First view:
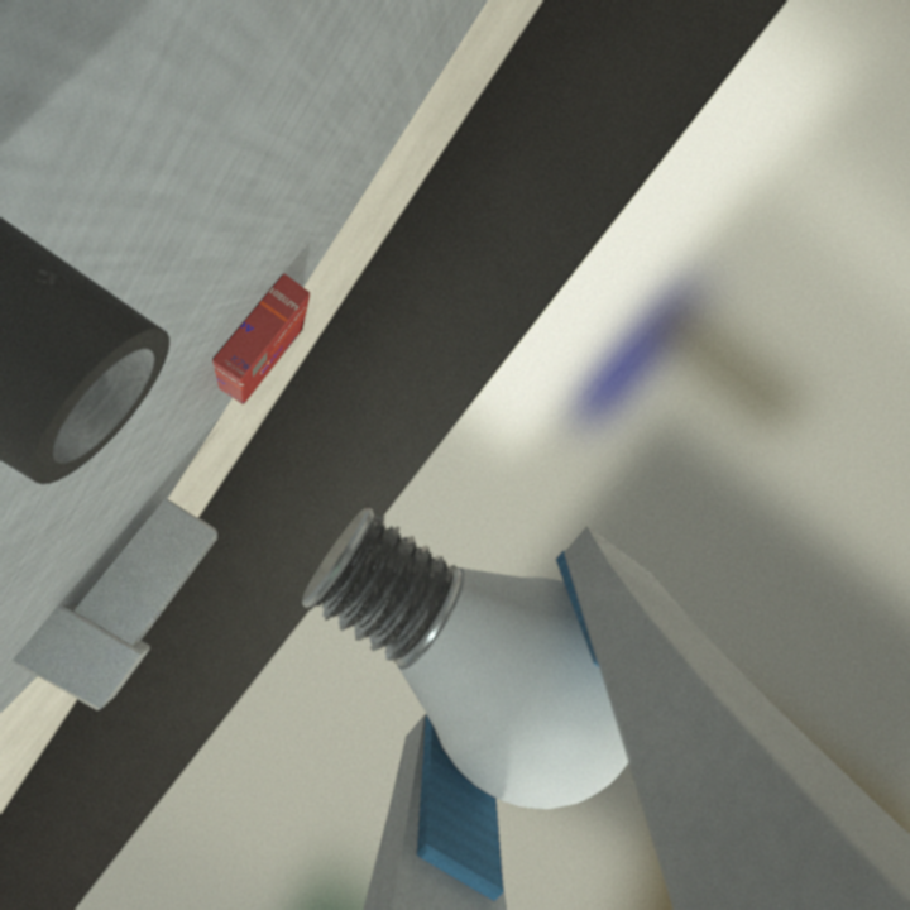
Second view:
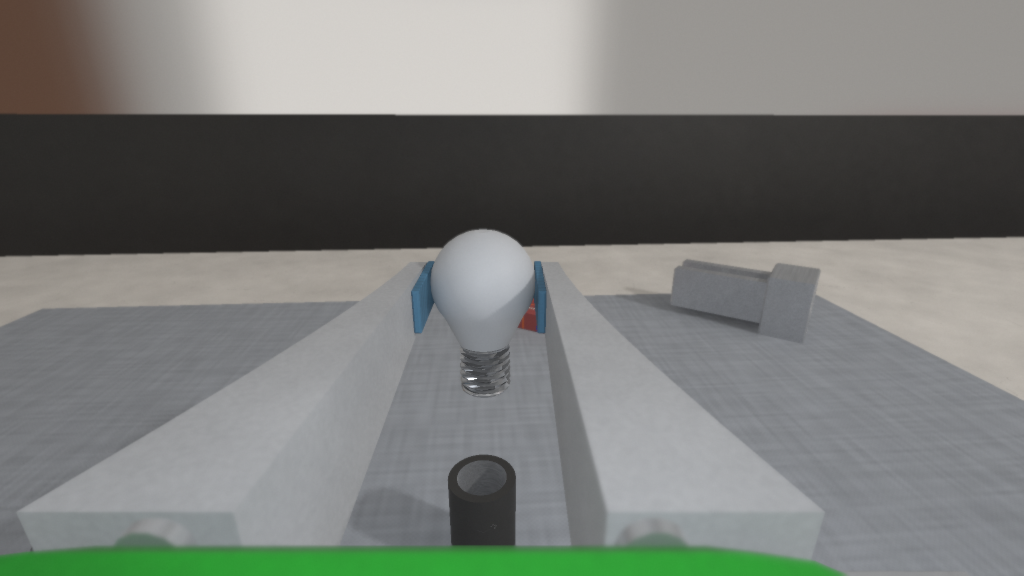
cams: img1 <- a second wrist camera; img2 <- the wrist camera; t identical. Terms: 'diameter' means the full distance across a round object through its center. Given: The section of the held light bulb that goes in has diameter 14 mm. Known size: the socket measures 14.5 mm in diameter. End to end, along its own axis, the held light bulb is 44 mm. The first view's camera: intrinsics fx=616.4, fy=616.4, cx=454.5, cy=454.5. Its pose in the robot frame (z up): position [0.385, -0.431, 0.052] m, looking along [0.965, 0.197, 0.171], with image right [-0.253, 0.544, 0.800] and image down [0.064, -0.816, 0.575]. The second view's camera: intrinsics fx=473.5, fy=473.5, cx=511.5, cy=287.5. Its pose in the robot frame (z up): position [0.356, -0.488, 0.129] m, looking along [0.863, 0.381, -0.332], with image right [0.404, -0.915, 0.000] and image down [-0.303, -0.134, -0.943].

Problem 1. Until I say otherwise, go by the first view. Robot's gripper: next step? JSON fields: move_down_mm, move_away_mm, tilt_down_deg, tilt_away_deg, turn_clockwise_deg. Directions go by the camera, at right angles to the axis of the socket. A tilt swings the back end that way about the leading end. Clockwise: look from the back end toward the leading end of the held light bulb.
{"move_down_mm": 0.1, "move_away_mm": -3.5, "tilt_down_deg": 0, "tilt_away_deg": 0, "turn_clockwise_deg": 0}
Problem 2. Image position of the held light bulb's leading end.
(334, 553)
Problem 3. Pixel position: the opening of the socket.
(106, 406)
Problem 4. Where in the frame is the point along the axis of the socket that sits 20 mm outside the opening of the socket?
(270, 513)
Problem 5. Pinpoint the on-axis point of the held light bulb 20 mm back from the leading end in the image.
(469, 642)
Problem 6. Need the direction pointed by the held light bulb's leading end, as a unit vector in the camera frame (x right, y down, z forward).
[-0.80, -0.57, -0.17]
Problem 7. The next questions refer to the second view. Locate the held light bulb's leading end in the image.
(485, 385)
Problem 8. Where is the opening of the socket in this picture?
(481, 477)
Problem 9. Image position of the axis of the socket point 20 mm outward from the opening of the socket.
(480, 418)
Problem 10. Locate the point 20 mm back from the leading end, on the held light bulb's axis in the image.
(484, 319)
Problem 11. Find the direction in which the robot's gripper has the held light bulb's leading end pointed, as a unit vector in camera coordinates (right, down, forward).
[0.00, 0.94, 0.33]
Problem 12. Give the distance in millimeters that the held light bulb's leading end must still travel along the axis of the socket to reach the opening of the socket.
28.7 mm
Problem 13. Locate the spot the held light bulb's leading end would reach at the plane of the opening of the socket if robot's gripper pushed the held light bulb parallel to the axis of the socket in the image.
(487, 469)
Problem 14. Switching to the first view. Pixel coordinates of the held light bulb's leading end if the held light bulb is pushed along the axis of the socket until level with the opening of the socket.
(116, 410)
